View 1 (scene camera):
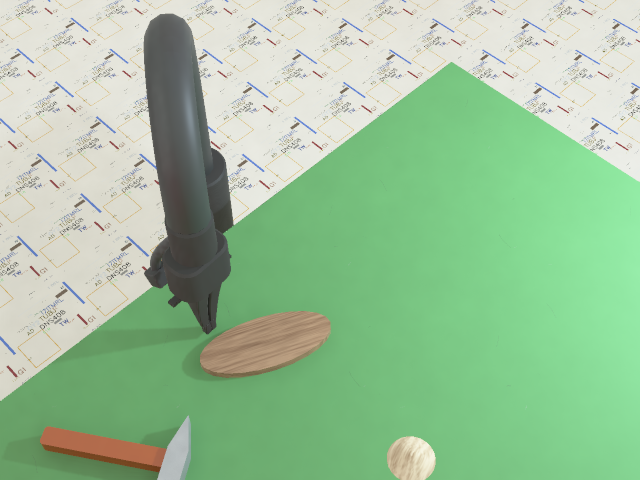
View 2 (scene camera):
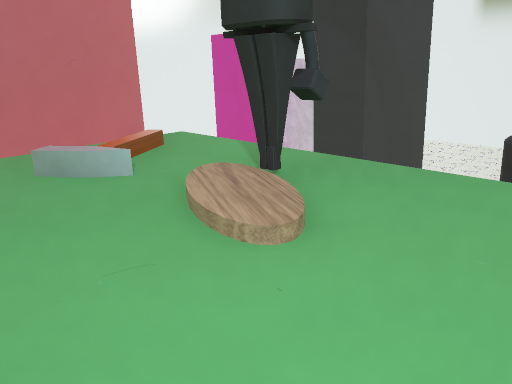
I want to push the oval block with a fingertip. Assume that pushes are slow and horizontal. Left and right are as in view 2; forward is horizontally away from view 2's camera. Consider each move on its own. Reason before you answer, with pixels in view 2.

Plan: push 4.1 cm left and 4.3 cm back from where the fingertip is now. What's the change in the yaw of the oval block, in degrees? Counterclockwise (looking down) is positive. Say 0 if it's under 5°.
Center of mass: (239, 193)
Path: (270, 168) to (223, 181)
Looking along the push, its line passes 3.4 cm right of the center of mass.
Pushing on the right turns it counterclockwise.
Answer: 20

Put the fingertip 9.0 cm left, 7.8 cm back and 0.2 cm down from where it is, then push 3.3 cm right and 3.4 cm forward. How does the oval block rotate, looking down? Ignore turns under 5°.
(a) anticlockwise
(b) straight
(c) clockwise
Center of mass: (239, 193)
Path: (157, 198) to (204, 185)
Looking along the push, its line passes 4.5 cm left of the center of mass.
Pushing on the left turns it clockwise.
Answer: c

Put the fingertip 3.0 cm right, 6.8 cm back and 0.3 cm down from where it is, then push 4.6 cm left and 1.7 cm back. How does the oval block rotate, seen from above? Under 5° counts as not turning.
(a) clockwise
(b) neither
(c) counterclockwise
Center of mass: (239, 193)
Path: (310, 189) to (252, 198)
Looking along the push, its line passes 1.1 cm left of the center of mass.
Pushing on the left turns it clockwise.
Answer: a
